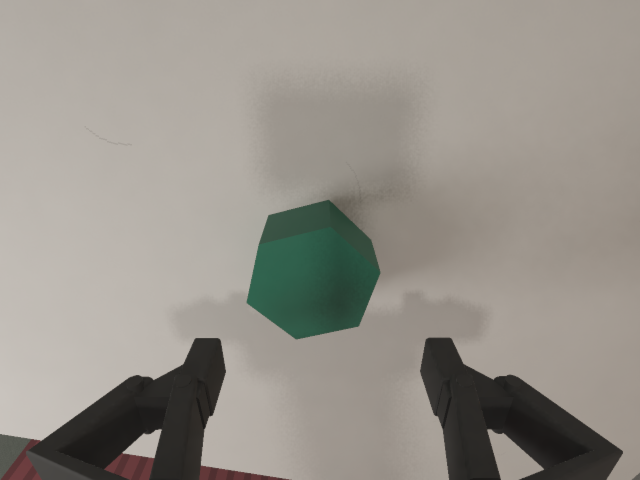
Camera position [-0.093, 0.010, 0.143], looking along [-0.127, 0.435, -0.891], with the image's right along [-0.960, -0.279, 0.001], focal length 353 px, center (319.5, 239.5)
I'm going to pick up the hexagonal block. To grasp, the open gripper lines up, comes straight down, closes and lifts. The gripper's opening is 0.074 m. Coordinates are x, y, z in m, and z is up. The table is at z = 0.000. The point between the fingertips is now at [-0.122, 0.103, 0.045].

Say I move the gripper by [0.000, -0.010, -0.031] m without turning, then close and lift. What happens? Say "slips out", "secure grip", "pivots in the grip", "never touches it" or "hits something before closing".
secure grip
